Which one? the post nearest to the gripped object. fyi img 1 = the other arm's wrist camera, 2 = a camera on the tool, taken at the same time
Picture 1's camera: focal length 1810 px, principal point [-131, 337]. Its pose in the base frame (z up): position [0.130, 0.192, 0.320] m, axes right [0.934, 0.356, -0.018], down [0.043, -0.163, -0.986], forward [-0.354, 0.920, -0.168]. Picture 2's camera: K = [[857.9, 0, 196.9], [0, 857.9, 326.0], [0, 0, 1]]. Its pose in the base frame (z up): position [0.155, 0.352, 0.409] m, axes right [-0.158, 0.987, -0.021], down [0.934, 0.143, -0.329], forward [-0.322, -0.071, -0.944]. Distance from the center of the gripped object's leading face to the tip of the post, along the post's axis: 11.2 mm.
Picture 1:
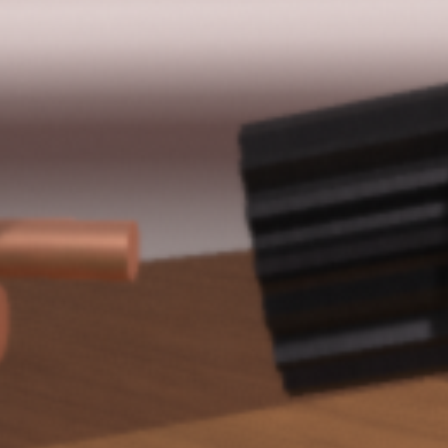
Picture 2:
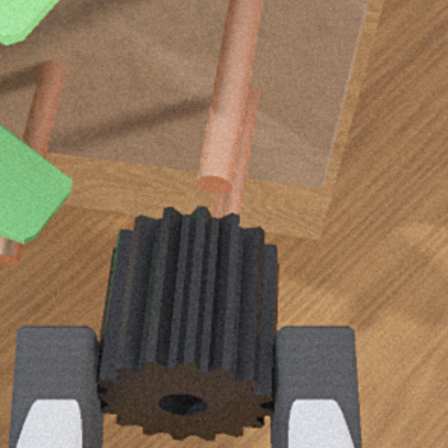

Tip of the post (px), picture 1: [133, 250]
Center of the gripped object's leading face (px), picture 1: [265, 261]
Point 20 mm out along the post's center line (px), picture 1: [376, 257]
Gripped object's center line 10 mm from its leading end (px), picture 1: [389, 238]
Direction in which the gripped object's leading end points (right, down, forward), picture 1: [-0.94, 0.17, 0.30]
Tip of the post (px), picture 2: [214, 184]
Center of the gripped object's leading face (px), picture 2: [196, 257]
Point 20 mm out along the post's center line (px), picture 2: [191, 316]
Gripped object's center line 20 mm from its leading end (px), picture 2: [184, 388]
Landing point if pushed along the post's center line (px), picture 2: [208, 185]
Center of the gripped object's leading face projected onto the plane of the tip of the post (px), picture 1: [131, 257]
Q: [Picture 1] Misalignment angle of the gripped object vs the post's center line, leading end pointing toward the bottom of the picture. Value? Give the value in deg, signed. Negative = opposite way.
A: 12.0
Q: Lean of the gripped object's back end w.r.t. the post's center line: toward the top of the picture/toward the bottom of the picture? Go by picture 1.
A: Up
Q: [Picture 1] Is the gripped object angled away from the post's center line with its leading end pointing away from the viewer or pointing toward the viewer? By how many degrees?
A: Toward, 3.6°
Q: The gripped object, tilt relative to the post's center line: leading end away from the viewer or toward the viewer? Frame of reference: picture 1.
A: Toward
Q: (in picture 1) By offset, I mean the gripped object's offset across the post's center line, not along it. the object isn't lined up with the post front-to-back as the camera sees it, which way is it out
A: forward, toward the camera
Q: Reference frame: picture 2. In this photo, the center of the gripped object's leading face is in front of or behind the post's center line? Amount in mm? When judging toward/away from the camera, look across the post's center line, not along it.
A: Behind, 0.5 mm
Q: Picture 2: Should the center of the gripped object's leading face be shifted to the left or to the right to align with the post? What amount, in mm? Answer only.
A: Right, 0.8 mm
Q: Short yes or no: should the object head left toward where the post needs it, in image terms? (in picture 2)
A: No
